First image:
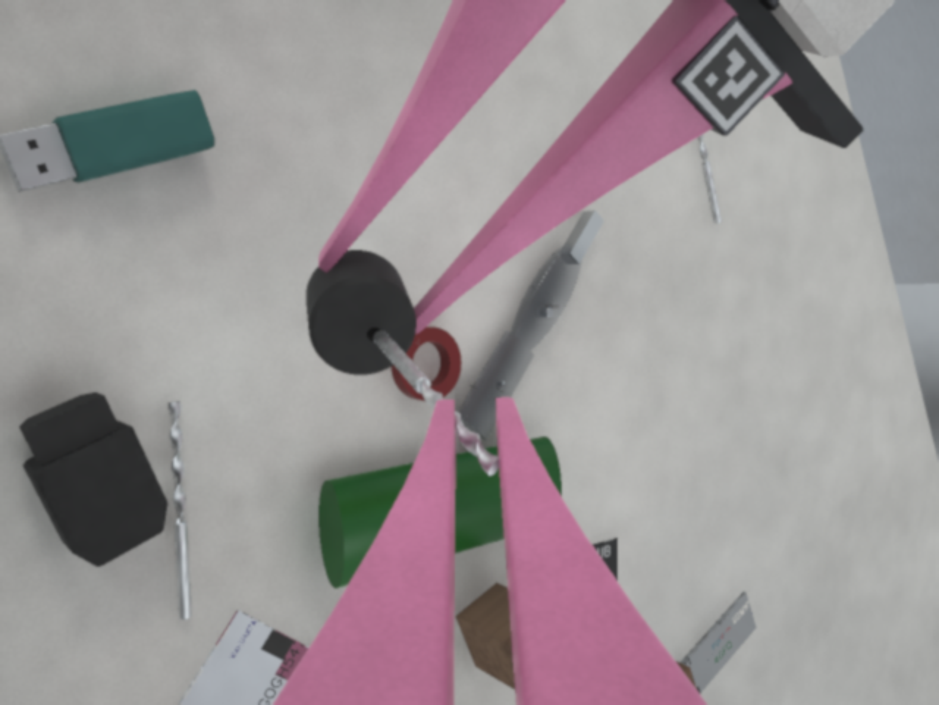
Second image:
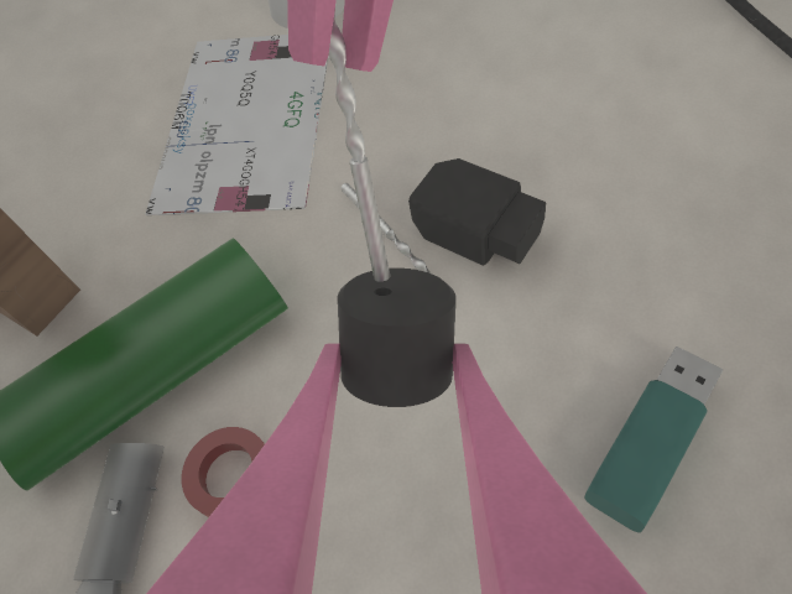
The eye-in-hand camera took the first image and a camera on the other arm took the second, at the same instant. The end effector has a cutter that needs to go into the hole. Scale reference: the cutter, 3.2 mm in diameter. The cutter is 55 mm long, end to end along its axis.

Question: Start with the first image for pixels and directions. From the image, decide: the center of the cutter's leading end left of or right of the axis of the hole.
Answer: Right

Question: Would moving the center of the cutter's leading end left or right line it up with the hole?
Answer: Left

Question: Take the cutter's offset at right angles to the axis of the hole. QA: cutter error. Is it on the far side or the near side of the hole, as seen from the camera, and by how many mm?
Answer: Near side, 1 mm

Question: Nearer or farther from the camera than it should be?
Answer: nearer

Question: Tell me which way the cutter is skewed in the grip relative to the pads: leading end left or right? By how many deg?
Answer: Left, 23.8°

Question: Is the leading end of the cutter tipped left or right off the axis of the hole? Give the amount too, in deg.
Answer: Left, 11.9°

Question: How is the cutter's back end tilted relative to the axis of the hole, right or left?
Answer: Right

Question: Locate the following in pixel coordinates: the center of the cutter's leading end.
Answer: (380, 337)

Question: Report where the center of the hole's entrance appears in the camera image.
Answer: (374, 334)

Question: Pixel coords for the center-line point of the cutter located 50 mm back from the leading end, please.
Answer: (480, 450)

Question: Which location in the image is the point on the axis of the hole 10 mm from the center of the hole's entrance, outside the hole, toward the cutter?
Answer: (379, 353)

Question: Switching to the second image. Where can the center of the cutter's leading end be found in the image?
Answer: (382, 278)

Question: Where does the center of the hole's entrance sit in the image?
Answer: (383, 291)

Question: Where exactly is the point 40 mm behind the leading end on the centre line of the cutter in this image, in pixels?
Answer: (340, 70)

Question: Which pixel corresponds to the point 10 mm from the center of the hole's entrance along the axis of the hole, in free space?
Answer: (382, 244)

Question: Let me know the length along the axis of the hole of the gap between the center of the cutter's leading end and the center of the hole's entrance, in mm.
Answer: 4 mm

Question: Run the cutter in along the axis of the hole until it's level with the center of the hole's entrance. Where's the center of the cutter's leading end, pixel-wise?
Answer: (382, 294)

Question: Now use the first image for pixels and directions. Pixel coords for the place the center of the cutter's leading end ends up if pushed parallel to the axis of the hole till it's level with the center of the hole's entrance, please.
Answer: (378, 330)
